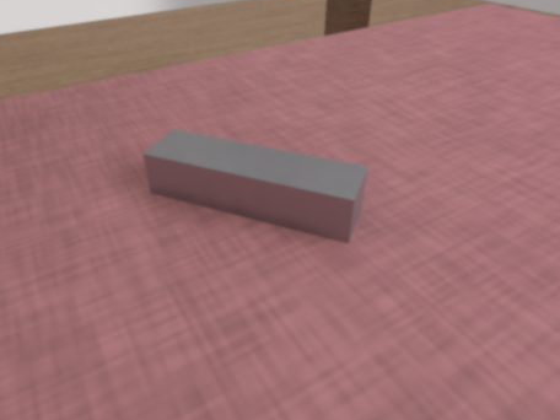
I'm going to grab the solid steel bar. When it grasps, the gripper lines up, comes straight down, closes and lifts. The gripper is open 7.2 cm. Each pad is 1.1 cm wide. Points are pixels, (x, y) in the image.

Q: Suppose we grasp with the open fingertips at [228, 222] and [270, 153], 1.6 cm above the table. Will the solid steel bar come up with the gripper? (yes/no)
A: yes
